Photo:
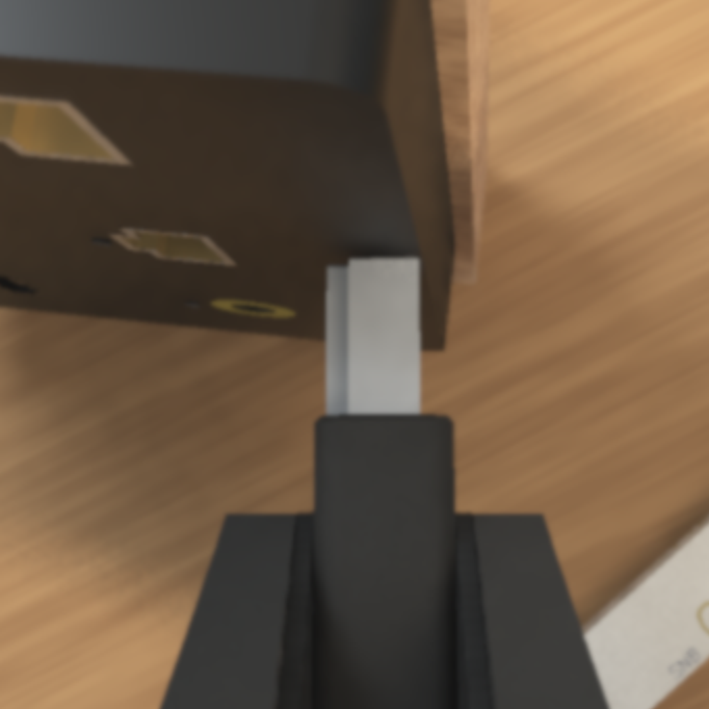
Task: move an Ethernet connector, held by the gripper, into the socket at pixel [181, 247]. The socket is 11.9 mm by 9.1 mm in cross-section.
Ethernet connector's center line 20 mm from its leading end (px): (384, 473)
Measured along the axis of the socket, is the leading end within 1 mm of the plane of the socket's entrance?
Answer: Yes
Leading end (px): (383, 269)
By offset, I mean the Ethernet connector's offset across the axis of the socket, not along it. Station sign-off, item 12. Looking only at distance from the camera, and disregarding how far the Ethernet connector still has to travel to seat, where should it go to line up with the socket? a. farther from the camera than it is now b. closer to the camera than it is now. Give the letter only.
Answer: a
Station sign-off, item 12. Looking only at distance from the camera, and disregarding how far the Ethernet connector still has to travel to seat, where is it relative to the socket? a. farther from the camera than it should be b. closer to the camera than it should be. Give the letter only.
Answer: b
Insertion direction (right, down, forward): [0.11, -0.98, 0.18]
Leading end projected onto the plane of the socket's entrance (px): (384, 263)
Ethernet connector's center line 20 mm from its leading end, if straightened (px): (360, 472)
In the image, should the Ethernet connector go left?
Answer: Yes
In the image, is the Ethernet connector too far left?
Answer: No
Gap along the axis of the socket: 0.6 mm
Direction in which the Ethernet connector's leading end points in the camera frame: [0.00, -0.98, 0.20]
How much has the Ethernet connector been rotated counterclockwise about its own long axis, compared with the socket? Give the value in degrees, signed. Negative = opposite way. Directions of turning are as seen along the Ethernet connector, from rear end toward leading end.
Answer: -4.8
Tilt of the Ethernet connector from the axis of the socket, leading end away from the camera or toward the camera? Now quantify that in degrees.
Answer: 1.9° away
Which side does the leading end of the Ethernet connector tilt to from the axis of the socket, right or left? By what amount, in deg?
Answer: 6.5° left
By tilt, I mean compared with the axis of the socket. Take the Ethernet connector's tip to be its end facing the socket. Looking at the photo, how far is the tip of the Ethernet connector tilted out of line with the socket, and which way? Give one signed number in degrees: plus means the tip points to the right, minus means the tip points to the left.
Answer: -6.5°
